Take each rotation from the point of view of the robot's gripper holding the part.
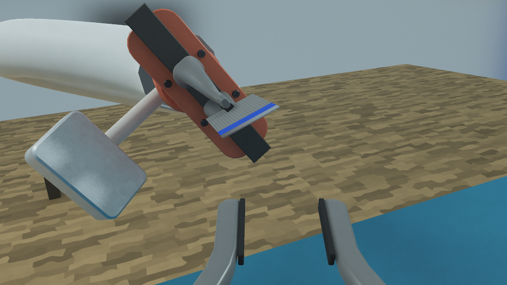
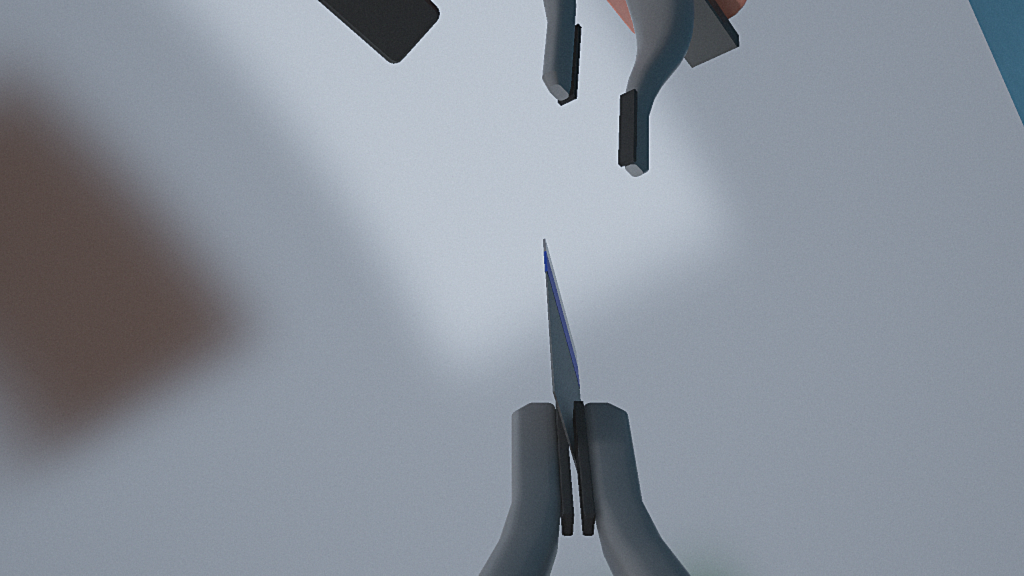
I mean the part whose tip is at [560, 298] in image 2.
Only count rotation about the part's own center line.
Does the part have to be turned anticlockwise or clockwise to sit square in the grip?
Clockwise
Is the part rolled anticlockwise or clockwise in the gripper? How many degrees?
14° anticlockwise
